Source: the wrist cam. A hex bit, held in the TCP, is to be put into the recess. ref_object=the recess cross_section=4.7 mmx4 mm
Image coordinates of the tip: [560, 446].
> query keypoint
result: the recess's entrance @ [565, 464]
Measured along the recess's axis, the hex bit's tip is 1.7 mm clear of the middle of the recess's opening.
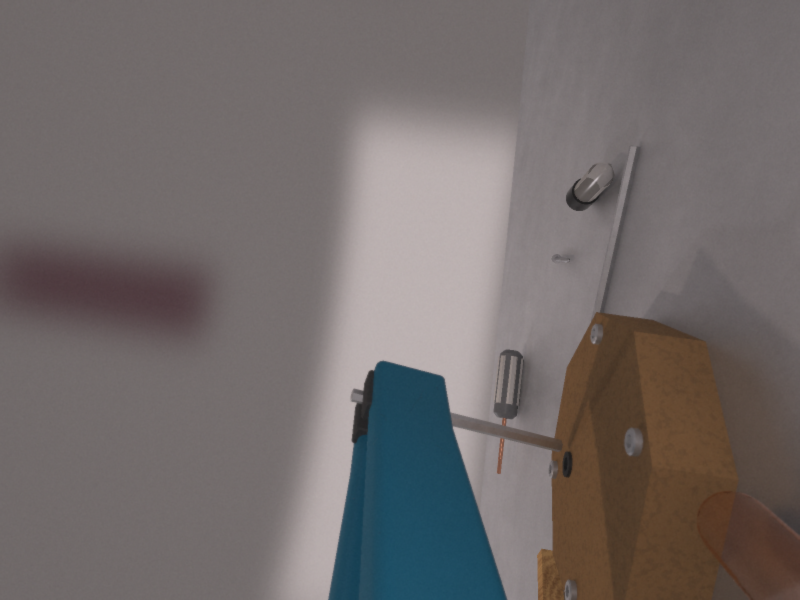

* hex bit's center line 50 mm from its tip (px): [414, 410]
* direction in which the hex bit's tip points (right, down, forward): [0.95, 0.27, 0.16]
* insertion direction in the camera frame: [0.99, 0.14, -0.09]
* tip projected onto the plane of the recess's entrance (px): [565, 446]
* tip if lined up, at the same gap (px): [560, 463]
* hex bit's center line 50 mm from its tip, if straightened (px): [407, 421]
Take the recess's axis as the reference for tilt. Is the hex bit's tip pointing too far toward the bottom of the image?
Yes
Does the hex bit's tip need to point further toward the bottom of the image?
No
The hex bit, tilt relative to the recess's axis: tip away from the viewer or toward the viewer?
away
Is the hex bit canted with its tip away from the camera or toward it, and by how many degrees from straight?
Tip away from the camera, 16°
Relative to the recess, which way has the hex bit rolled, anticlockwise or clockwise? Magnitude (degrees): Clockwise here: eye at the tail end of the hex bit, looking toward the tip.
Can't tell exactly from this view: probably between 16° clockwise and 20° anticlockwise. A closer look or another angle would help.
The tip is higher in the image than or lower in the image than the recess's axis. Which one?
higher
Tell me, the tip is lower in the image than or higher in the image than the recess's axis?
higher
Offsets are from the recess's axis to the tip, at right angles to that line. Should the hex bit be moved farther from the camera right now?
No
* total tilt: 16°
